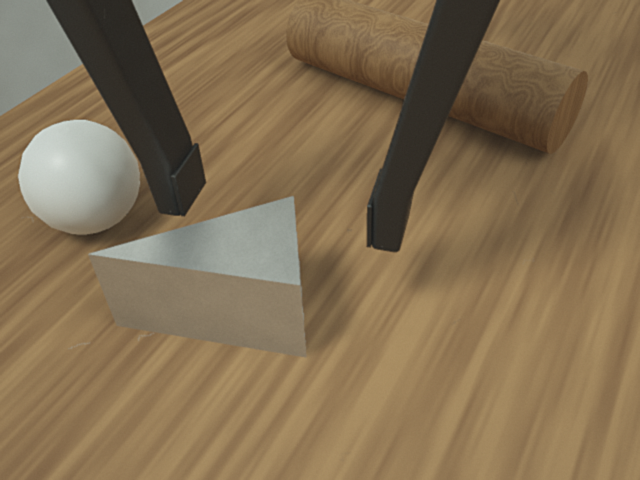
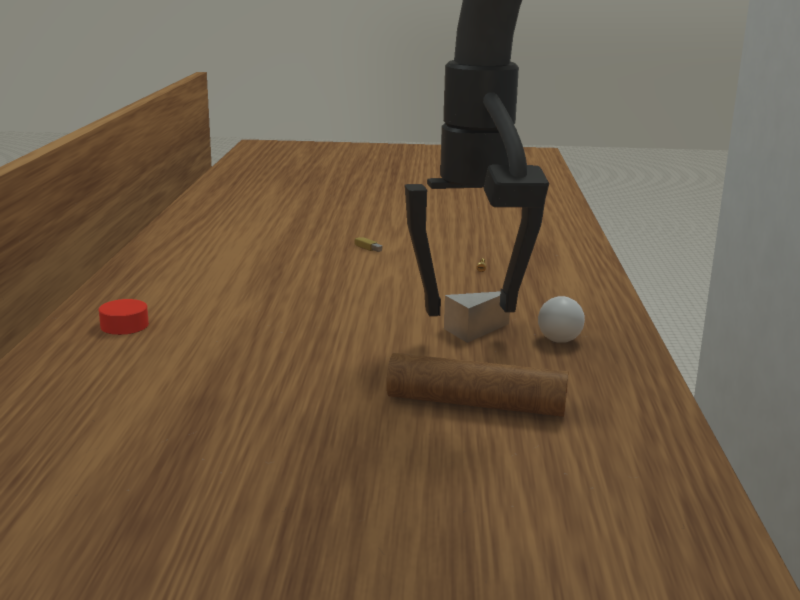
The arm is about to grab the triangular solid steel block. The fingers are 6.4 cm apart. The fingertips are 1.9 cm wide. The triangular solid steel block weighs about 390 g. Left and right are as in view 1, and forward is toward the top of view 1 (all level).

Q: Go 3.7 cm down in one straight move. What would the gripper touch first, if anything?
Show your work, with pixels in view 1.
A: Path of the gripper's tip: (281, 213) to (289, 286)
Height above the table: 3.2 cm to -0.6 cm
After 3.3 cm, a finger hits the table at (366, 311).
Answer: The table
